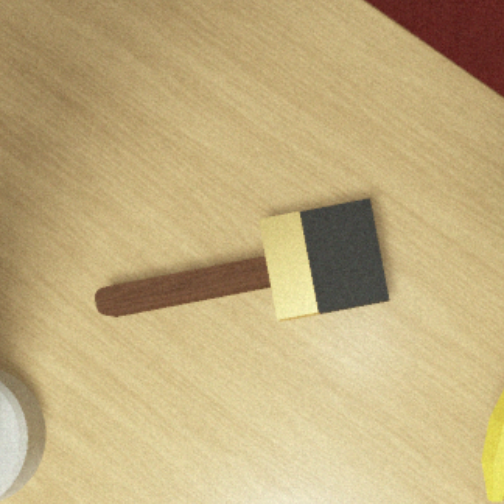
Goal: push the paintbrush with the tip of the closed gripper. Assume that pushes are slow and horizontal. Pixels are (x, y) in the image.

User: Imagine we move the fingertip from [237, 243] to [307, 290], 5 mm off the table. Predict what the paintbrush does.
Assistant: It slides along with almost no turn.

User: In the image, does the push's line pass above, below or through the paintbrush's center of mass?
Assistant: Through it

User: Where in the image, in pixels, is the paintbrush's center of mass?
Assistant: [277, 270]

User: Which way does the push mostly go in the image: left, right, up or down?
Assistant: right
